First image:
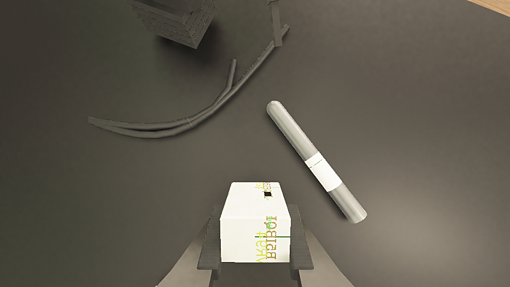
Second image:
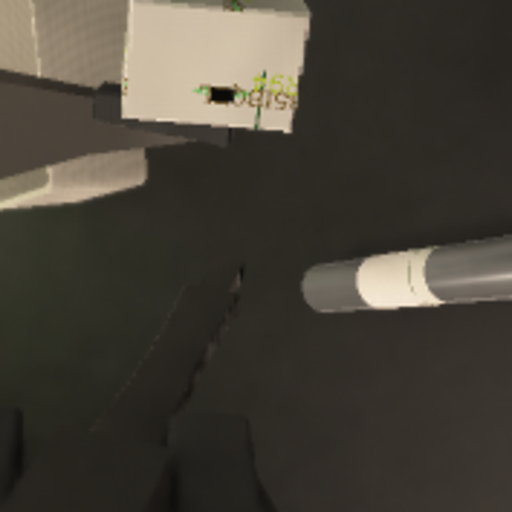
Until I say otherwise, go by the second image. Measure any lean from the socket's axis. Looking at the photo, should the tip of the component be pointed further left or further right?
It should be pointed further left.
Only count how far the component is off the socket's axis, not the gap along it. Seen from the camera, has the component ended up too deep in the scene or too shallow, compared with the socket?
Too deep
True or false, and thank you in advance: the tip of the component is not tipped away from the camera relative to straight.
False
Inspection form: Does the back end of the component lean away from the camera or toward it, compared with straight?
The back end leans 15.2° toward the camera.
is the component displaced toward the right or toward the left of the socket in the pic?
toward the left
